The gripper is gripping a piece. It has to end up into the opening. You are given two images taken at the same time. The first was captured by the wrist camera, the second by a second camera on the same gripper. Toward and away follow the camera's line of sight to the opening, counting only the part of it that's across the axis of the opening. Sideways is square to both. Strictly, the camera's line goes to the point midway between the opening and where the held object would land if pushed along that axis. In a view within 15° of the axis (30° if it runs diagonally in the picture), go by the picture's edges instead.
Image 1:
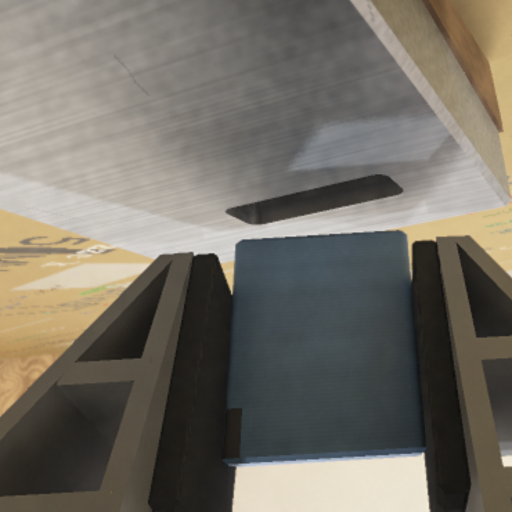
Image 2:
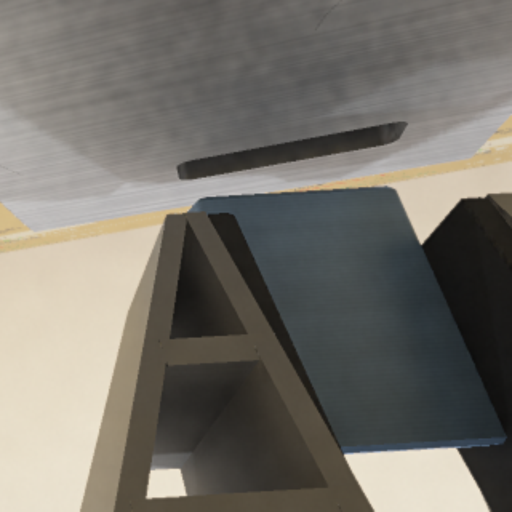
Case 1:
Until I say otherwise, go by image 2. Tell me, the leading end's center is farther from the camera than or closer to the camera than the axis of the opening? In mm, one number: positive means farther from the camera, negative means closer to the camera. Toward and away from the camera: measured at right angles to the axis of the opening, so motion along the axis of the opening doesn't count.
+4

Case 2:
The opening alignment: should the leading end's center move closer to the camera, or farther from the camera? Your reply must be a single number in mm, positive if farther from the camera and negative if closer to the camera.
-4
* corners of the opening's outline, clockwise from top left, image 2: (175, 163), (411, 119), (396, 143), (179, 181)
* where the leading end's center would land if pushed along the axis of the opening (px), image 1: (321, 213)

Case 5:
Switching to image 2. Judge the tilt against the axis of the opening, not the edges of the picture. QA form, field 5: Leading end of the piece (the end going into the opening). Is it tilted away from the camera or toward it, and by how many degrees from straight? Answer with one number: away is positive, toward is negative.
3°

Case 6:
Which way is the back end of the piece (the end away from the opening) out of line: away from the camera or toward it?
Toward it

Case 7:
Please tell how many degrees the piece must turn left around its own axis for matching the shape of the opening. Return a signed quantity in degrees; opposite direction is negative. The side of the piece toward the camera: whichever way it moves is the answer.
+21
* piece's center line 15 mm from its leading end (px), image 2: (344, 370)
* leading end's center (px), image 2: (284, 201)
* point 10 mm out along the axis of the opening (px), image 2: (324, 262)
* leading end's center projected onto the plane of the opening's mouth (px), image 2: (272, 166)
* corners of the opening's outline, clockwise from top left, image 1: (219, 210), (384, 172), (407, 192), (253, 226)

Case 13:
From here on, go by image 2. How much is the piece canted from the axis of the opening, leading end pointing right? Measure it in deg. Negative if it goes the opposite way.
-1
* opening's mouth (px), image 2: (285, 153)
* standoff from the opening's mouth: 3 mm
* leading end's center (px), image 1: (323, 243)
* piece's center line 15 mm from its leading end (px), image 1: (325, 389)
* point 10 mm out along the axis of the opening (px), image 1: (316, 296)
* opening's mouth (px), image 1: (313, 201)

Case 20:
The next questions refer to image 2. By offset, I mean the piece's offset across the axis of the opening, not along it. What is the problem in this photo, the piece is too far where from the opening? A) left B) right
A

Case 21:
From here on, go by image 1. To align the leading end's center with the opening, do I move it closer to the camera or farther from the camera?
closer
